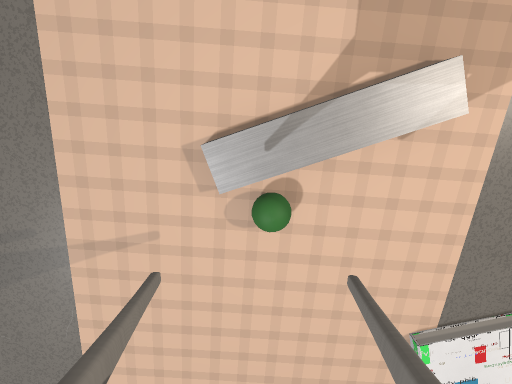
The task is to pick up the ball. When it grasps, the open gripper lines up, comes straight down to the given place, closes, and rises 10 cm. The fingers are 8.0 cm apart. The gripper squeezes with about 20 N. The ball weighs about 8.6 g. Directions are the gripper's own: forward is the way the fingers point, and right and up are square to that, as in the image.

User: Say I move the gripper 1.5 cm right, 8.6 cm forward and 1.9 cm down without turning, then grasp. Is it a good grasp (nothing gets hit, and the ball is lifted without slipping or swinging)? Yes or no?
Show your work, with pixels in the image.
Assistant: Open fingertips: (221, 232) and (327, 234)
Their height above the table: 2.0 cm
Way in: clear.
The fingers overlap it by 0.4 cm from their tips.
They only catch its edge, so the first finger pushes it aside.
Answer: No

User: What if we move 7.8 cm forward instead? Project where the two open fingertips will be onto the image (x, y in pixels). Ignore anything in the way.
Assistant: (198, 212) and (311, 214)

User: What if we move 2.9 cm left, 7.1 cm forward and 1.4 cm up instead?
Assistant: (152, 195) and (272, 198)
